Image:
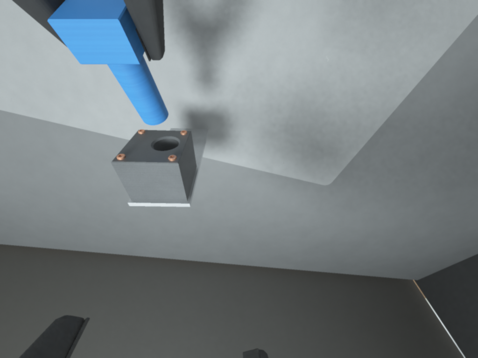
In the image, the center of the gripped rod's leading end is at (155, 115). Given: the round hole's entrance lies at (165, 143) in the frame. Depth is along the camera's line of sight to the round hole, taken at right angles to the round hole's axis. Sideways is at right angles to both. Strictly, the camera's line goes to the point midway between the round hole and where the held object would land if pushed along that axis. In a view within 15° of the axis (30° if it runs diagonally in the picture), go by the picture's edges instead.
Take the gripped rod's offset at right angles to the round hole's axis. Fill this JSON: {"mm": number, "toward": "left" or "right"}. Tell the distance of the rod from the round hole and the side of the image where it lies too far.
{"mm": 2, "toward": "left"}

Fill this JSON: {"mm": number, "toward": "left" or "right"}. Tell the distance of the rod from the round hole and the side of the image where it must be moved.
{"mm": 2, "toward": "right"}

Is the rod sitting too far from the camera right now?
Yes

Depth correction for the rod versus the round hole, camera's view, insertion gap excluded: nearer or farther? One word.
nearer

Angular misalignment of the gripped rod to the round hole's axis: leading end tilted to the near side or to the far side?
far side

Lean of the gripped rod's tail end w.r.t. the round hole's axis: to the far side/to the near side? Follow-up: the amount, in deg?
near side, 19.0 deg
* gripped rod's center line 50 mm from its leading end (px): (117, 44)
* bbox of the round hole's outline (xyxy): [152, 137, 178, 149]
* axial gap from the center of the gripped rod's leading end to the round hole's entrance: 23 mm
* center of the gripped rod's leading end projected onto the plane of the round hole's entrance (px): (162, 141)
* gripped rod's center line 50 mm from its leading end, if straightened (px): (132, 33)
